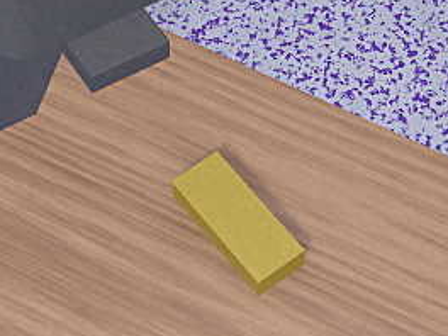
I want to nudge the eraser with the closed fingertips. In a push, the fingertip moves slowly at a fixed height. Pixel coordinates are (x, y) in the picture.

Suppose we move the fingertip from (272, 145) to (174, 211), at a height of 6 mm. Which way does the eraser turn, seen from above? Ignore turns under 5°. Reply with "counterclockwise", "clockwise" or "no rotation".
counterclockwise
